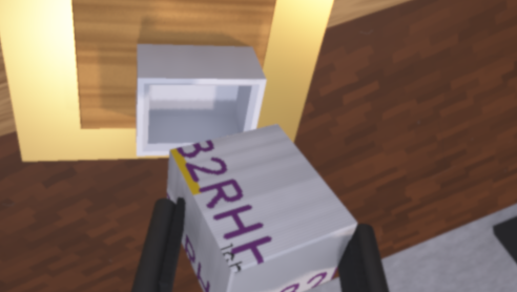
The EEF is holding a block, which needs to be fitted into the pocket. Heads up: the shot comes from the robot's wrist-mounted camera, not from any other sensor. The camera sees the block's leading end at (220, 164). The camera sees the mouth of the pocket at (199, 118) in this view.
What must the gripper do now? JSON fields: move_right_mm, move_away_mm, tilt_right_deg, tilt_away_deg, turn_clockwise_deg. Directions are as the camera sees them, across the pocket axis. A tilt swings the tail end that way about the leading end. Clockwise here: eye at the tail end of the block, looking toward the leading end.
{"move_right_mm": -3.7, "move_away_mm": 11.6, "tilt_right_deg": -15, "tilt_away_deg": -6, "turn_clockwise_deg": 1}
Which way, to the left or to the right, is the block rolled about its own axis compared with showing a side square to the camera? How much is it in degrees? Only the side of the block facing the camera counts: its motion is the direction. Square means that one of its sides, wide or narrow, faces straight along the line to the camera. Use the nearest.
27 degrees right
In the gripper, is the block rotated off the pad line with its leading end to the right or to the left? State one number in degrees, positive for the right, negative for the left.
-30
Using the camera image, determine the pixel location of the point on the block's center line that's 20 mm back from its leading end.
(255, 220)
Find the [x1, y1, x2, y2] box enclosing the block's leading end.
[167, 124, 274, 203]
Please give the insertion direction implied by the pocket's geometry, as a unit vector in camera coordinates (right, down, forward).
[-0.17, -0.58, 0.80]
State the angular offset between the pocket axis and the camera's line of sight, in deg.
40
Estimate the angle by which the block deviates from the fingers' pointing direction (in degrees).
30
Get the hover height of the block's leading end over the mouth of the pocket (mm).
35.2
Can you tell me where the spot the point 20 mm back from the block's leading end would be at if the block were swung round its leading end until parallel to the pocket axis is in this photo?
(234, 222)
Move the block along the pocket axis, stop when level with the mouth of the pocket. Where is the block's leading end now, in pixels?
(204, 90)
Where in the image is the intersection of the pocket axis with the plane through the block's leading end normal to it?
(214, 194)
